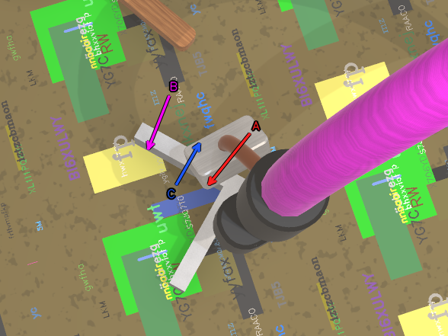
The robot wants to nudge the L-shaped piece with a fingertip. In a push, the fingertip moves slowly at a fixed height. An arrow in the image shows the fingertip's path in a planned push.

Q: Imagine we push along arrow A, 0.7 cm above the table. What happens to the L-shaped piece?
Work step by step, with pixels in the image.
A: The push goes from (249, 134) to (209, 184).
In the image, it goes mostly down.
The center of mass is at (196, 198).
The push's line passes through the center of mass.
Pushing down, through the center of mass, slides it with almost no turn.
Answer: It slides along with almost no turn.
